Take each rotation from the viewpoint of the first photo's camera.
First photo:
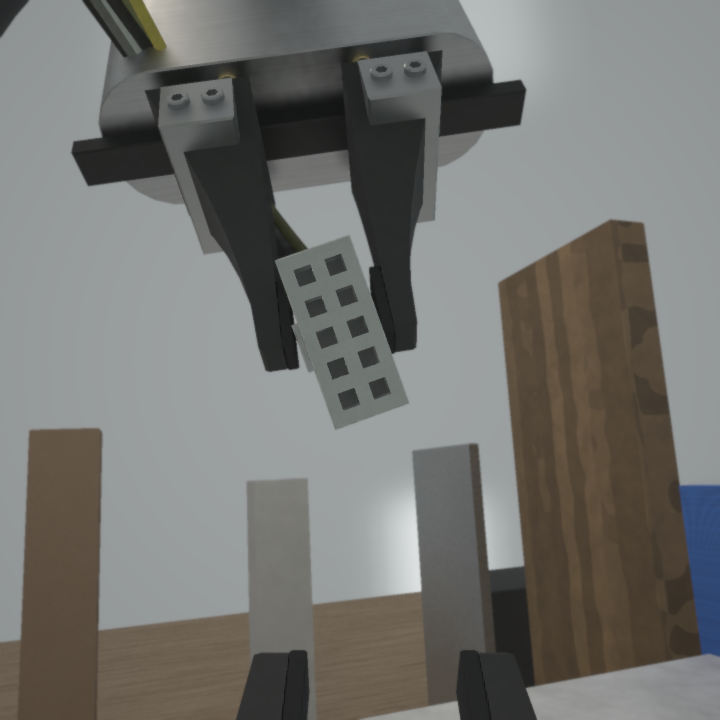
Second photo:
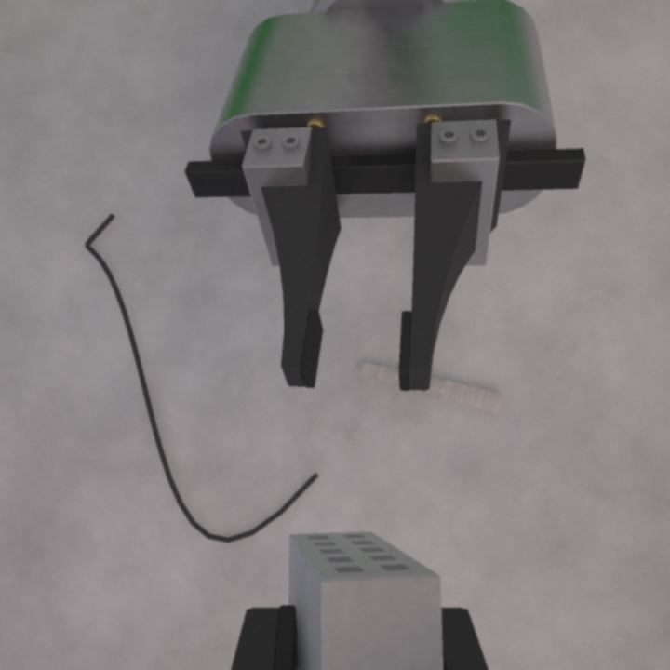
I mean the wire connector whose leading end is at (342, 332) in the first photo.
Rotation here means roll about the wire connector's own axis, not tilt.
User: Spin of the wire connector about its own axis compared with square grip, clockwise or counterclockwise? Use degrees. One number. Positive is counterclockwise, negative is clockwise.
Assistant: 11
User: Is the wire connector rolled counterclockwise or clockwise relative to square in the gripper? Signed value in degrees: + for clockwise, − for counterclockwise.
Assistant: -11
